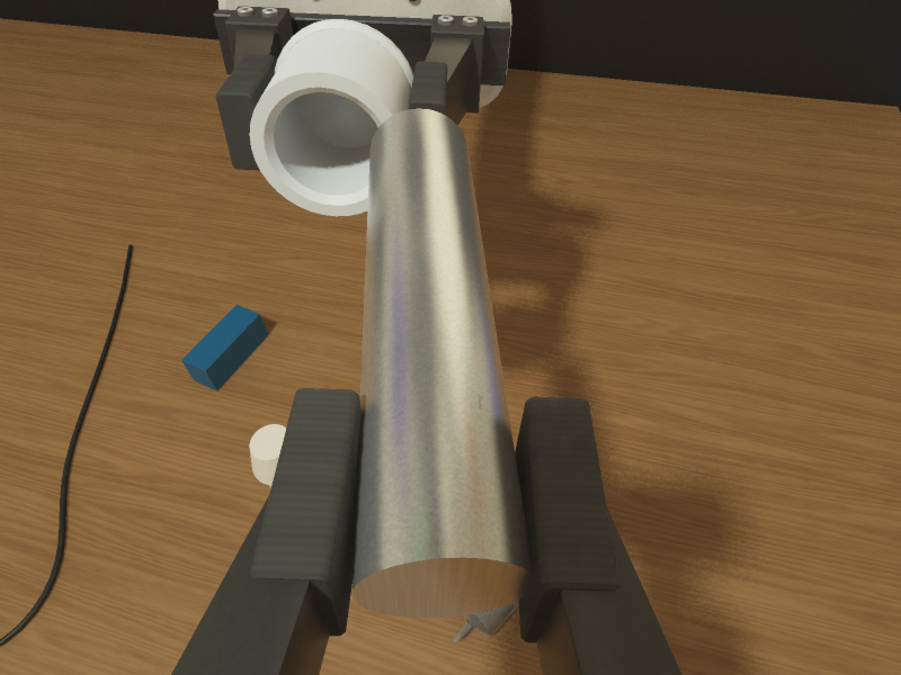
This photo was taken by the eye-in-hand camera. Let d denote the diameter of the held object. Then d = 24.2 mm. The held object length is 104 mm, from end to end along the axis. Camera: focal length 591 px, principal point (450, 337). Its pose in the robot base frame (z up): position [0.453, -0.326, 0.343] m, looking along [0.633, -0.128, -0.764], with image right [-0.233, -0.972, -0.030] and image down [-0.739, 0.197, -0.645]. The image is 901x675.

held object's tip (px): (419, 154)
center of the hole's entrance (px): (328, 150)
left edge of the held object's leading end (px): (371, 143)
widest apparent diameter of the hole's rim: 116 px
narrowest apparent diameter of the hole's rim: 98 px
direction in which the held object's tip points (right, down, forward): [-0.07, -0.76, 0.65]
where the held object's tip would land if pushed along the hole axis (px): (421, 140)

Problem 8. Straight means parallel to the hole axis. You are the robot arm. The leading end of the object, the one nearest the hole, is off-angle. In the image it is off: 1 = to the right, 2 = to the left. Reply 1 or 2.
2

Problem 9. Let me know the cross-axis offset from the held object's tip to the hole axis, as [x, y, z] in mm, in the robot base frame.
[5.9, 23.8, -2.5]

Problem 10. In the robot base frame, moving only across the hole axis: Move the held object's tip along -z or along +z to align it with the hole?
-z

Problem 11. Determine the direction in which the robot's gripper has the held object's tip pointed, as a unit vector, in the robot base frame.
[0.99, -0.17, 0.00]

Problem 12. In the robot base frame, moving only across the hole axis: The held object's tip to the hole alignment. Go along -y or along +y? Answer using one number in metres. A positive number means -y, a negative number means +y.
-0.024

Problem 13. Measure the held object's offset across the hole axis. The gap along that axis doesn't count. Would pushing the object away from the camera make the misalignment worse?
No

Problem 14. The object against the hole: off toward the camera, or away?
toward the camera

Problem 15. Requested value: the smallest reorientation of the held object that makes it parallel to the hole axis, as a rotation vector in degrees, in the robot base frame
[1, 5, -5]

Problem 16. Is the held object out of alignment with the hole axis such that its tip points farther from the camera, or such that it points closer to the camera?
closer
